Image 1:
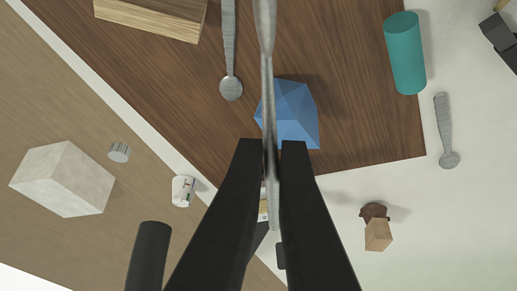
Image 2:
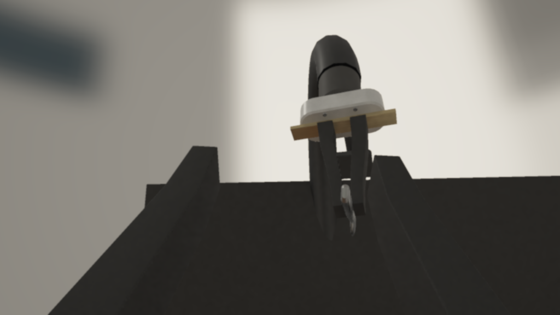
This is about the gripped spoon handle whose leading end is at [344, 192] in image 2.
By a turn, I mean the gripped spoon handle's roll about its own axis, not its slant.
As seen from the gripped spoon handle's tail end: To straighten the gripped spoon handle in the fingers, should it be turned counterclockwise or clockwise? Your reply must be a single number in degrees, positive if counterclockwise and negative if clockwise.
-9
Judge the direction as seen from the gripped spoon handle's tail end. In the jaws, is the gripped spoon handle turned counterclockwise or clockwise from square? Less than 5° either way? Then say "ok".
counterclockwise
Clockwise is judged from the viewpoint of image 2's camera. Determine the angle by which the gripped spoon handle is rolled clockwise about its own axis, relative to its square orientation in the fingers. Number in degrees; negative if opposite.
+9
